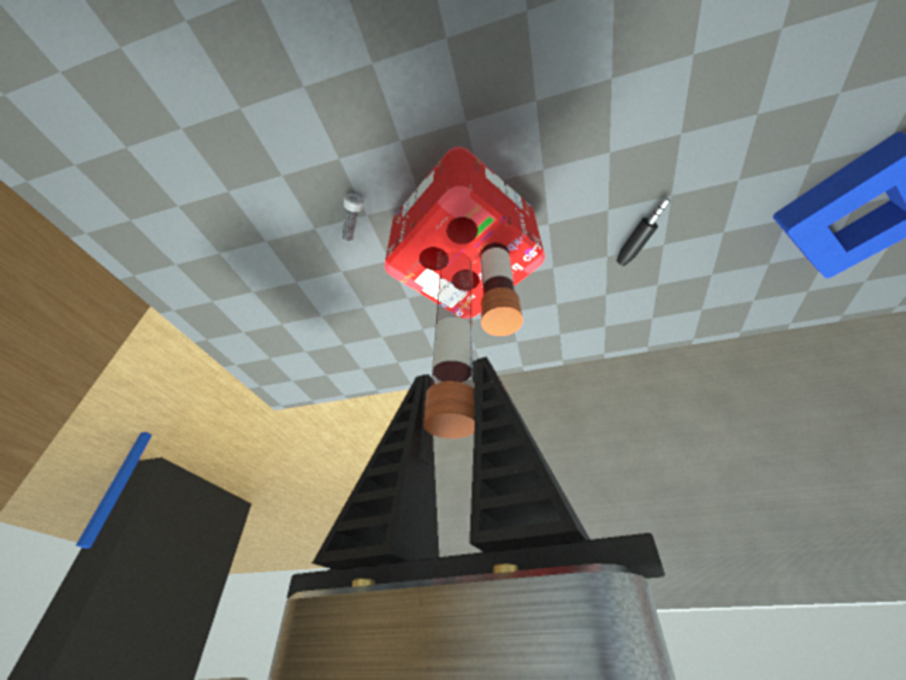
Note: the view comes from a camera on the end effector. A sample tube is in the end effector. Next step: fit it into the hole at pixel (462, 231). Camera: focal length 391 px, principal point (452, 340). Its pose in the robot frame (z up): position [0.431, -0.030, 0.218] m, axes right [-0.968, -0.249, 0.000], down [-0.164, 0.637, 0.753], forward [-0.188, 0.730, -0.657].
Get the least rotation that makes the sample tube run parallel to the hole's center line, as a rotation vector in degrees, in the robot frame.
[2, -1, 0]

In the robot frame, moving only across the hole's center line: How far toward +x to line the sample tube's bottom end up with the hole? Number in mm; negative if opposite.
-1

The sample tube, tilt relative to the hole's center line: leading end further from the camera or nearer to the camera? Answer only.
nearer

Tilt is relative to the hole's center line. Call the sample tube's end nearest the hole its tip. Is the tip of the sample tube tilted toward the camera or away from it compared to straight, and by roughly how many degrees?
Toward the camera, 2°

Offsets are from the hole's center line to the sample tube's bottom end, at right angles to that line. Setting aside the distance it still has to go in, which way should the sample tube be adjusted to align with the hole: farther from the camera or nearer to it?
Nearer

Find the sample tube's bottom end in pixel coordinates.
(455, 262)

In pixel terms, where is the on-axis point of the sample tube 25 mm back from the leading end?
(454, 305)

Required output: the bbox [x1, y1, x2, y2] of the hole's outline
[446, 216, 478, 244]

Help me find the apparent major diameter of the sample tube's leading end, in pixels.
29 px

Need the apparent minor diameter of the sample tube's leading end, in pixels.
22 px

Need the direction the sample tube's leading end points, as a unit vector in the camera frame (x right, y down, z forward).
[0.03, -0.77, 0.63]

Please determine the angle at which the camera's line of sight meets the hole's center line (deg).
33°

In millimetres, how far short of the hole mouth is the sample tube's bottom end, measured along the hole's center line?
14 mm

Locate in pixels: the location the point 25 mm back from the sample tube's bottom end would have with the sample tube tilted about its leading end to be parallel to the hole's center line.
(456, 304)

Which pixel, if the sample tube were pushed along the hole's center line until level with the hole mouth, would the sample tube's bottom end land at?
(455, 243)
